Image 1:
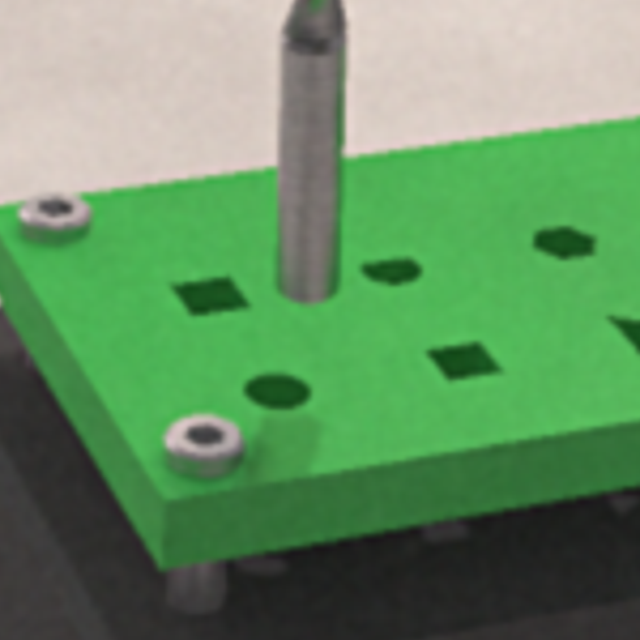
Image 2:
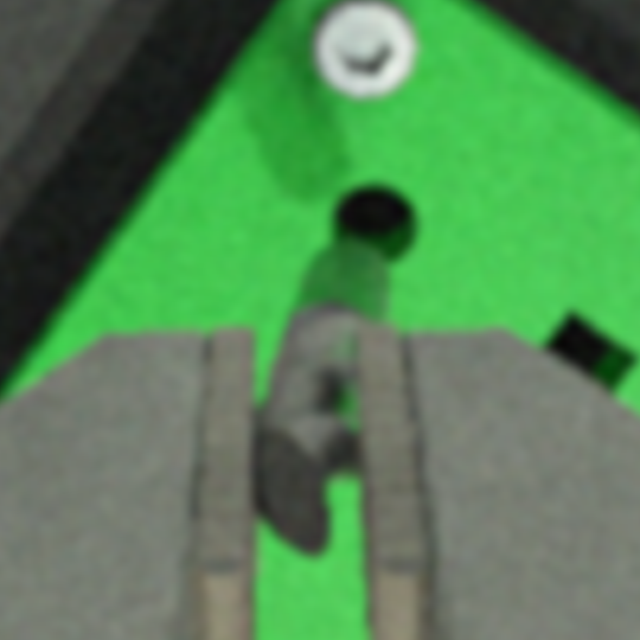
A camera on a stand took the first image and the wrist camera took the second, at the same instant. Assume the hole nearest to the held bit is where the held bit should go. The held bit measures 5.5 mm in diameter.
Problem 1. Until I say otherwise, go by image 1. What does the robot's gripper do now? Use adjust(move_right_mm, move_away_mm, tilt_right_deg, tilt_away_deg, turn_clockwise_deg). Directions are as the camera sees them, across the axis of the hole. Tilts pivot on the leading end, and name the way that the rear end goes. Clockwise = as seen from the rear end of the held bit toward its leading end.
adjust(-2.0, 0.3, 2, 8, 0)
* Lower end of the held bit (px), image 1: (307, 289)
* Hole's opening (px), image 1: (277, 391)
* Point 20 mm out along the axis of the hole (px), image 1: (291, 192)
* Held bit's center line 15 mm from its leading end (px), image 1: (311, 148)
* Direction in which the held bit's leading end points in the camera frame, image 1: [-0.01, 0.76, 0.65]
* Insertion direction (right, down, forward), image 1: [-0.05, 0.84, 0.53]
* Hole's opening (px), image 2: (373, 225)
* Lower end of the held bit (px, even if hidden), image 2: (347, 283)
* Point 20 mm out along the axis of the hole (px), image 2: (380, 314)
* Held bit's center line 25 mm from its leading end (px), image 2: (331, 349)
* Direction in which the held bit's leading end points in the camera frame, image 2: [0.14, -0.06, 0.99]
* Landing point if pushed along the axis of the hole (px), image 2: (346, 237)
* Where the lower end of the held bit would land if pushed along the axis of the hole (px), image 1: (300, 394)
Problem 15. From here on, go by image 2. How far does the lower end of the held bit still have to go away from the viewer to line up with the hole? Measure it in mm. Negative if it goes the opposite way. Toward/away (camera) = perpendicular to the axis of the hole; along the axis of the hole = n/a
-1
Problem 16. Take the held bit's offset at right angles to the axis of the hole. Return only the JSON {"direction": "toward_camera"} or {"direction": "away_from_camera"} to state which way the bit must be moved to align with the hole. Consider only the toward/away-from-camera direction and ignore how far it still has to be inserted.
{"direction": "toward_camera"}
